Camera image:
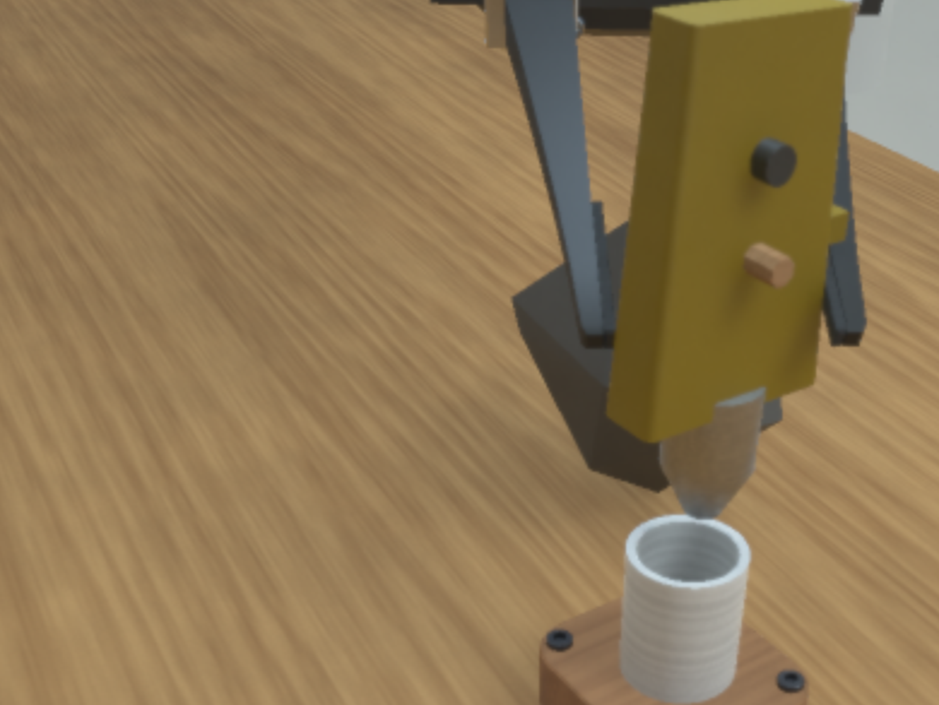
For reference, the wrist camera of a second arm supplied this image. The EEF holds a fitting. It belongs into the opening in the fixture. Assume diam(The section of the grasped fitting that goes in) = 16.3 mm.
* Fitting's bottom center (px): (701, 509)
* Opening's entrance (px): (688, 549)
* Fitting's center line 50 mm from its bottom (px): (731, 233)
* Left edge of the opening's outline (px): (636, 544)
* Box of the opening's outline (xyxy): [636, 520, 739, 581]
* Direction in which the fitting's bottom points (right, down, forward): [-0.06, 0.80, 0.60]
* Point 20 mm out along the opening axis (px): (697, 453)
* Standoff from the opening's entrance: 8.6 mm
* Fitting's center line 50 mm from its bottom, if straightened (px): (729, 233)
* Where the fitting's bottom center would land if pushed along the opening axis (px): (697, 549)
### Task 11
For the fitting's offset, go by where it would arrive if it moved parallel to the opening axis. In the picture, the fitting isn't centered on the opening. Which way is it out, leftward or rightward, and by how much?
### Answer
Rightward, 1.7 mm
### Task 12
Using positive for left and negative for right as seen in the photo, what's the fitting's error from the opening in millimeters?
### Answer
-1.7 mm
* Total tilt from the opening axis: 0 degrees
